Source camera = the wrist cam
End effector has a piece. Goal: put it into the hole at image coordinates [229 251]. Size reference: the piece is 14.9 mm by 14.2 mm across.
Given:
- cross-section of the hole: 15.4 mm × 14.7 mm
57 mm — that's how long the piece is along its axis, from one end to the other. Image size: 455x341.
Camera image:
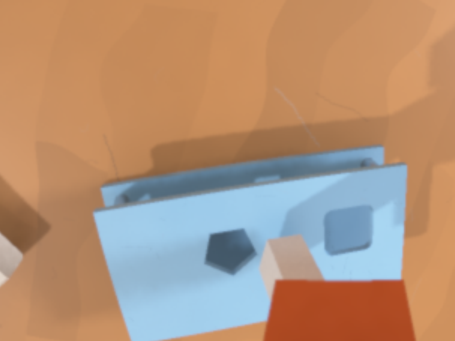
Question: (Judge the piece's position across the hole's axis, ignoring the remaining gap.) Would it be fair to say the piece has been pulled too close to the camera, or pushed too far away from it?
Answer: pushed

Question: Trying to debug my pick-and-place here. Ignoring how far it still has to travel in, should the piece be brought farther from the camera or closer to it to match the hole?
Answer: Closer

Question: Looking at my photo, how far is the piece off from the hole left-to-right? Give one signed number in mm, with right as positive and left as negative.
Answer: +13.9 mm
